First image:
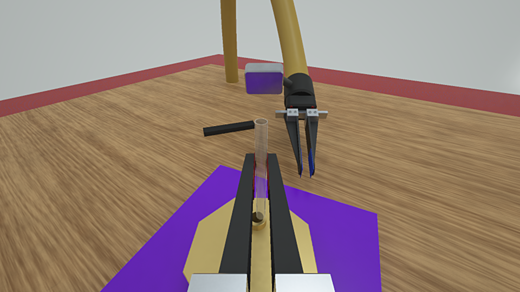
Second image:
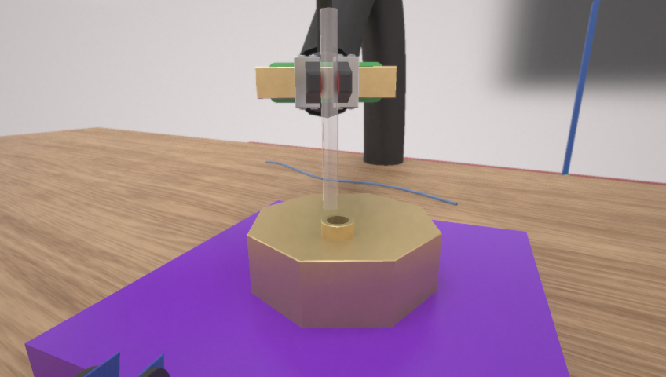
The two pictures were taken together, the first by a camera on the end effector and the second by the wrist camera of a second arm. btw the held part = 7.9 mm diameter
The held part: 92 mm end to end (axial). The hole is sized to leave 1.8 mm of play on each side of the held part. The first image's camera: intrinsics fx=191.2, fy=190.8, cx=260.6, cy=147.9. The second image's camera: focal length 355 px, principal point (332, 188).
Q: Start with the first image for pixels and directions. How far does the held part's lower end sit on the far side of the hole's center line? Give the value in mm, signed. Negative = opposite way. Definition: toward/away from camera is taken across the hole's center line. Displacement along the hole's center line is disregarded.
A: -2.6
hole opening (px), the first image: (257, 217)
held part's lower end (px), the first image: (260, 215)
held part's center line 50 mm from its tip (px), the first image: (261, 173)
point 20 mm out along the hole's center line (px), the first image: (256, 202)
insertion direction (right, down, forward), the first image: [0.00, 0.81, 0.58]
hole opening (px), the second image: (337, 220)
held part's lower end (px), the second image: (330, 207)
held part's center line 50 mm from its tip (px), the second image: (329, 107)
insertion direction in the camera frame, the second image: [0.01, 0.96, 0.28]
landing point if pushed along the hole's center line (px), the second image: (330, 218)
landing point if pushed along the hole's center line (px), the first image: (260, 219)
